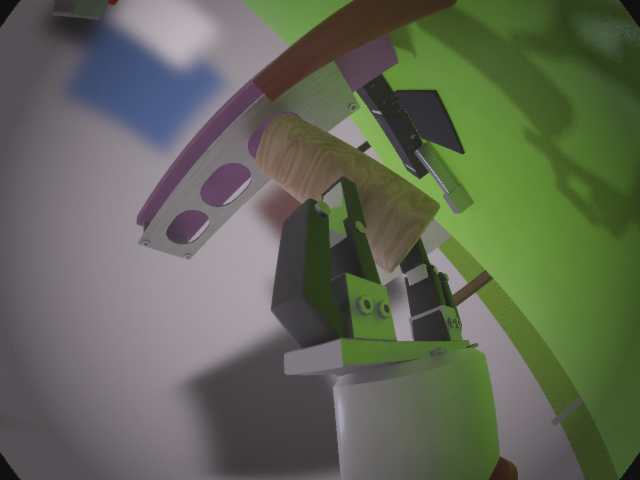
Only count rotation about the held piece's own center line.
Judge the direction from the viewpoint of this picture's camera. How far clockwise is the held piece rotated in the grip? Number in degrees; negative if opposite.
-16
